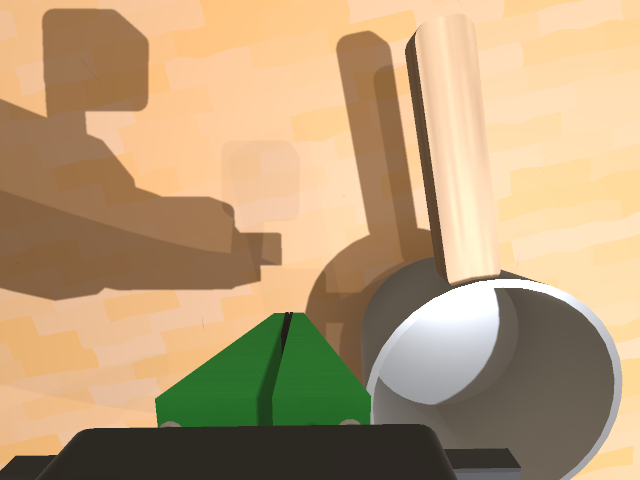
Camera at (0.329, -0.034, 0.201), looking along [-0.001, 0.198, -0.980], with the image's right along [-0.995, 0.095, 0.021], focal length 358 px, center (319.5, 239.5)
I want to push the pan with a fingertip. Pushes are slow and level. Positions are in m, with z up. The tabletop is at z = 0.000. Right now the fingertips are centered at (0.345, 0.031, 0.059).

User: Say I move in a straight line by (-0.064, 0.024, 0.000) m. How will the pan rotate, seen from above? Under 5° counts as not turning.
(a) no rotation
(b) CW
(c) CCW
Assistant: a

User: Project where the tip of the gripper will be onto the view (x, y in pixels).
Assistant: (439, 363)
